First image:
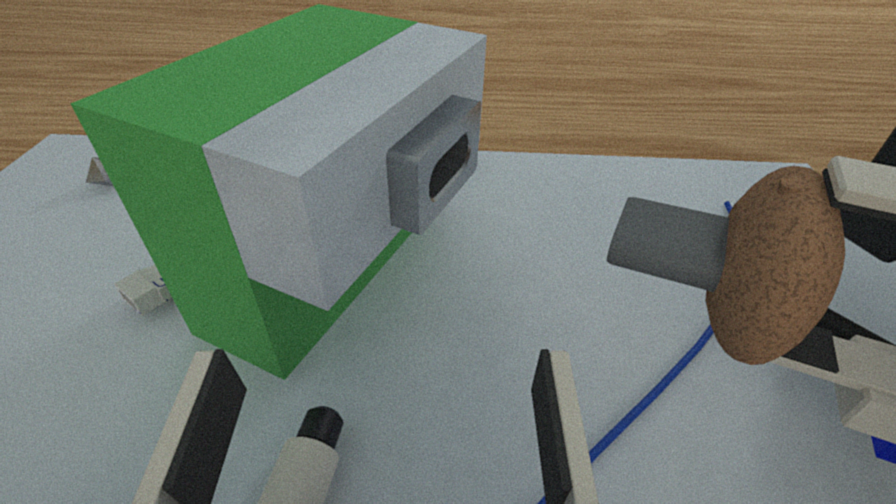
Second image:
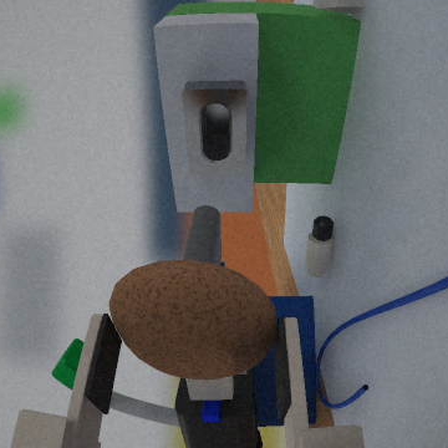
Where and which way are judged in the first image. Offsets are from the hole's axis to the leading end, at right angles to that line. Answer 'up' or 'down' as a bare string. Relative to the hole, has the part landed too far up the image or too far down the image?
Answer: down
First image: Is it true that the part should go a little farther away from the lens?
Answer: Yes
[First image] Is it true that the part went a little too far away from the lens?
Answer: No
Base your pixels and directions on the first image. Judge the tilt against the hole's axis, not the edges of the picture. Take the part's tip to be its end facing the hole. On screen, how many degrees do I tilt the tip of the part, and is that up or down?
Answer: 3°, up
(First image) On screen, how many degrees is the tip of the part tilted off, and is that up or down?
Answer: 3°, down
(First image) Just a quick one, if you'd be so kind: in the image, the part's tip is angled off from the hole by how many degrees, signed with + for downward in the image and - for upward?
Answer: +3°
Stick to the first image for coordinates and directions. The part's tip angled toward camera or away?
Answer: away
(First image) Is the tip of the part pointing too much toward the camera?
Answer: No
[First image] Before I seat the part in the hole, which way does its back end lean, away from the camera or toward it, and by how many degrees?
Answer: Toward the camera, by 3 degrees.
